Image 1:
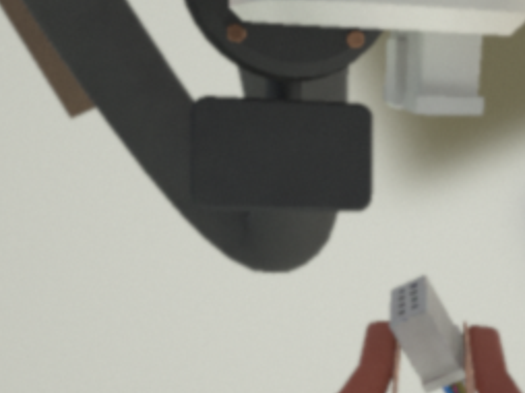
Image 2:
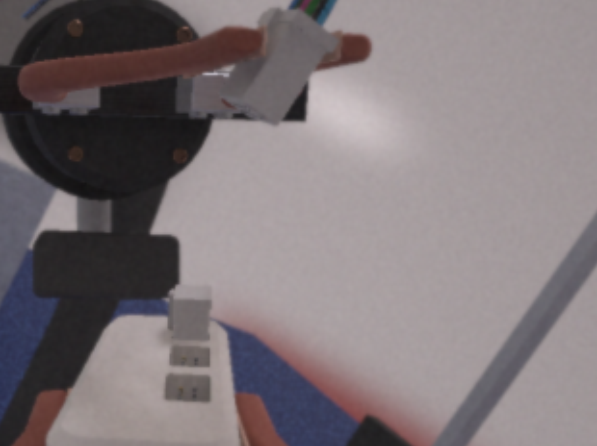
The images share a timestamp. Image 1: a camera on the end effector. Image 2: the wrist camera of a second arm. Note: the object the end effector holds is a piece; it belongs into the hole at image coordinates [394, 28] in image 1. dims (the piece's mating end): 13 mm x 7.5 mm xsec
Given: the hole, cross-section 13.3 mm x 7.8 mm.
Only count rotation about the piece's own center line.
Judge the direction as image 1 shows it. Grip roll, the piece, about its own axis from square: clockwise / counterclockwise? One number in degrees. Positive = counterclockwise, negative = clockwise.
3
